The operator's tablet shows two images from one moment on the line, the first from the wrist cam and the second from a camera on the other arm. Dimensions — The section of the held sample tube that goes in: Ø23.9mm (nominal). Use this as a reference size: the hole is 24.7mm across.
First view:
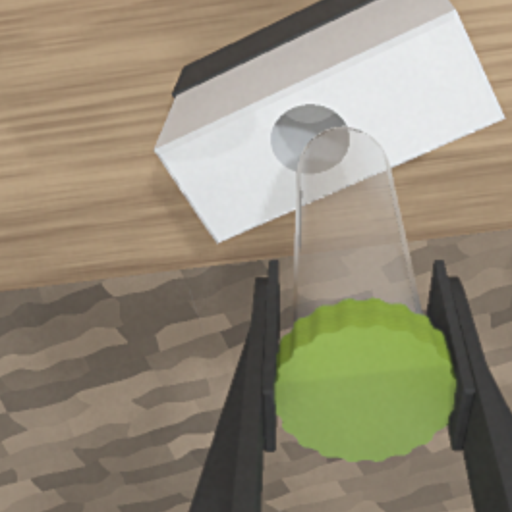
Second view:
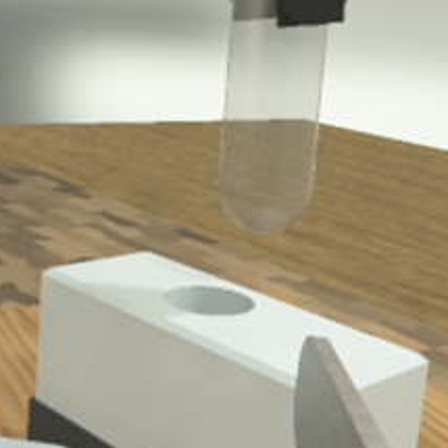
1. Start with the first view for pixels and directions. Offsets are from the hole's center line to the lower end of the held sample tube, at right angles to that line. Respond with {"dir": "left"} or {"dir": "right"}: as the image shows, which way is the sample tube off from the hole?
{"dir": "right"}

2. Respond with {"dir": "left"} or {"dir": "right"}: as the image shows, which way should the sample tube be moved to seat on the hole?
{"dir": "left"}

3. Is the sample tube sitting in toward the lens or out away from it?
in

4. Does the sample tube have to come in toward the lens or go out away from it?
out
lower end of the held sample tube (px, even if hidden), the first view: [341, 149]
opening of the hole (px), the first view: [310, 139]
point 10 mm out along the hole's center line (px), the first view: [310, 157]
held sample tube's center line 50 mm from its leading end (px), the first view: [354, 284]
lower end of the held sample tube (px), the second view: [260, 230]
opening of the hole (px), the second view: [209, 300]
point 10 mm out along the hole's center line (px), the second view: [212, 264]
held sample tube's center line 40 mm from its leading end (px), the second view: [274, 74]
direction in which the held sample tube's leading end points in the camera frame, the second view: [-0.07, 0.98, 0.20]
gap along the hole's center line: 21.4 mm
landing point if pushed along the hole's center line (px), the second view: [253, 309]
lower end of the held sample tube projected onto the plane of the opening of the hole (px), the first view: [337, 112]
